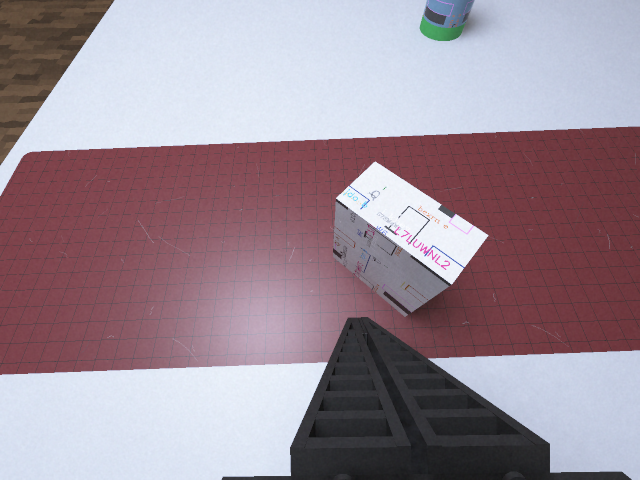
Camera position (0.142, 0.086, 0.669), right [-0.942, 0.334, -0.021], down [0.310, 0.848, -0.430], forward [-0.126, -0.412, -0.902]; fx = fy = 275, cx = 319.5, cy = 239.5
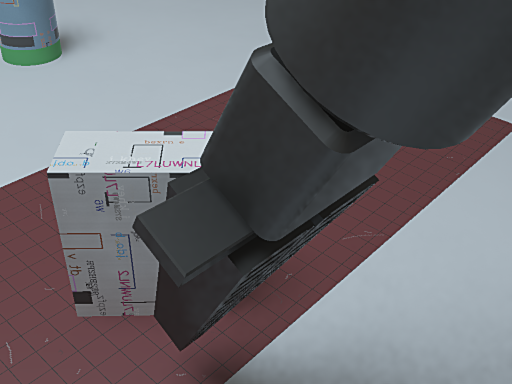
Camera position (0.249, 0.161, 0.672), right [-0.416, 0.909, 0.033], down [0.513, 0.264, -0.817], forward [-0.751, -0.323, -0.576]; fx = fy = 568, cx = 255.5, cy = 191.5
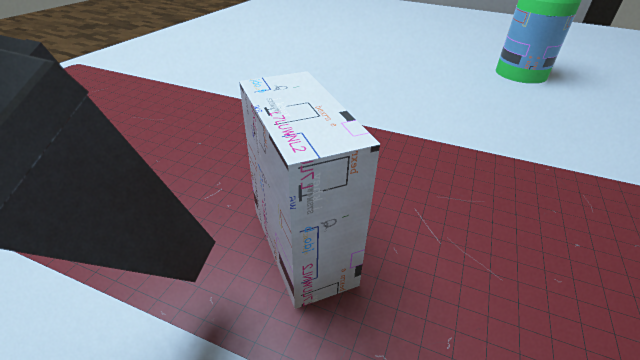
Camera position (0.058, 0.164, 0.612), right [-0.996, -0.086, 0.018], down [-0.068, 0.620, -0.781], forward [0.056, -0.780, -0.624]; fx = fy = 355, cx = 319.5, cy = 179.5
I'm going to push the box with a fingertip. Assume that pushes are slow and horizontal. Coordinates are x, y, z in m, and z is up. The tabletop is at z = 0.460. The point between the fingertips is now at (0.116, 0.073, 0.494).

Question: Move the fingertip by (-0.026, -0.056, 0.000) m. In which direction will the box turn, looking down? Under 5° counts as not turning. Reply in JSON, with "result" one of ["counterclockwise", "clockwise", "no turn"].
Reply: {"result": "clockwise"}

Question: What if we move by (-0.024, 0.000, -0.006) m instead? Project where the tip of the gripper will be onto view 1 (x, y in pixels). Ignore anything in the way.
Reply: (392, 319)

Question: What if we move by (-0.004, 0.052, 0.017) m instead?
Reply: (413, 431)

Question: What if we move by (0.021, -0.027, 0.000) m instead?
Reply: (311, 301)

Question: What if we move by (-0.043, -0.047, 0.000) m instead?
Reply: (388, 243)
